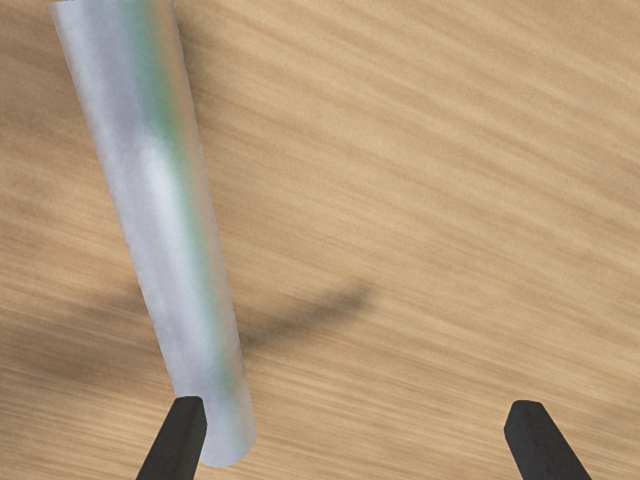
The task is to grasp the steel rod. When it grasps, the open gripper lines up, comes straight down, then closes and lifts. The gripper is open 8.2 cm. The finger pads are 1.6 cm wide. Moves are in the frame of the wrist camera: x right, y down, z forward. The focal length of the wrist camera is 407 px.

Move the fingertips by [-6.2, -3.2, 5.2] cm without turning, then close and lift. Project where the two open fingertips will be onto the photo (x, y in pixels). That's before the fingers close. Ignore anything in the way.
[87, 276] and [292, 279]

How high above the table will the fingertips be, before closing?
1.2 cm

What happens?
It's held firmly, and lifts cleanly.

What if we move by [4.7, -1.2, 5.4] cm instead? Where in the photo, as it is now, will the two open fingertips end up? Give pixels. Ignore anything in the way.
[358, 324] and [562, 327]

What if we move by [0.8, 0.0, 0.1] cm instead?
[235, 410] and [533, 413]

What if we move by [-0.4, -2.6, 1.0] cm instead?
[199, 309] and [476, 312]
